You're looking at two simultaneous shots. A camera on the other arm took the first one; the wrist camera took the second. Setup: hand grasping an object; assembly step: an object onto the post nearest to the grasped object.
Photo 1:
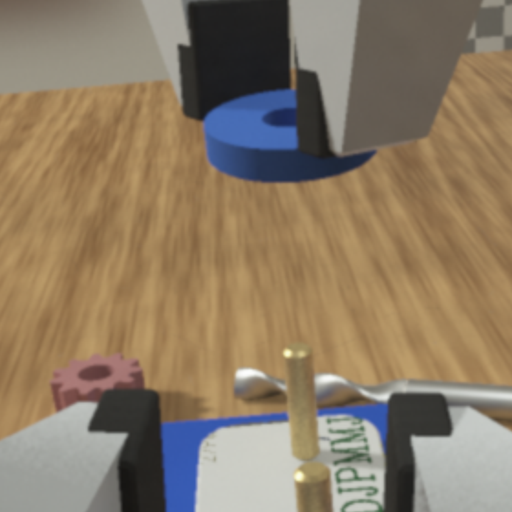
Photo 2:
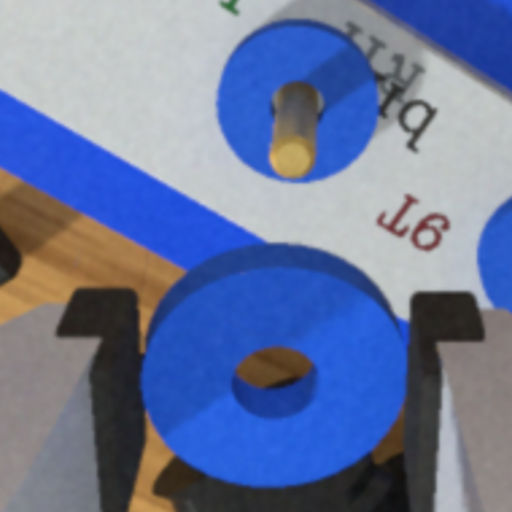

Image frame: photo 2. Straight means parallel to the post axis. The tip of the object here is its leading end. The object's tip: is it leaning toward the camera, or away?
toward
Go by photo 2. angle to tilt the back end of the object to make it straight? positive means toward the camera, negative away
+2.5°
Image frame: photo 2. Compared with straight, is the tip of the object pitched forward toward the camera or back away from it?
The tip is pitched forward toward the camera.
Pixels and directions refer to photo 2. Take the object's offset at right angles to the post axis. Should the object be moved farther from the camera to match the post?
Yes
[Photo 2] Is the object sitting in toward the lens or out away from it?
in
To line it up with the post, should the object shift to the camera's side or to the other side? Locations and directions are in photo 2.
the other side
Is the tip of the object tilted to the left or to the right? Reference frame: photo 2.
The tip is tilted to the left.
